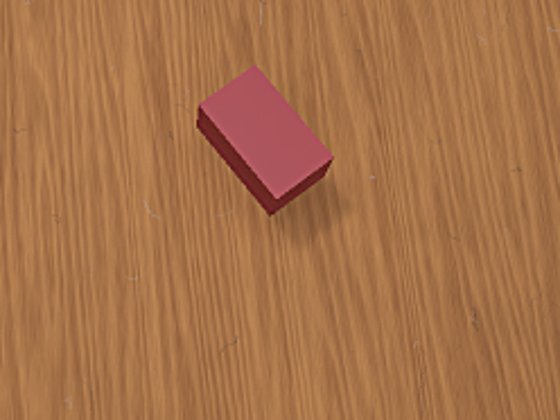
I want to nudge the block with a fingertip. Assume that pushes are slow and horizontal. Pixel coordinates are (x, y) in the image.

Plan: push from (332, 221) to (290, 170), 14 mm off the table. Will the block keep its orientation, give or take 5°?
Yes.
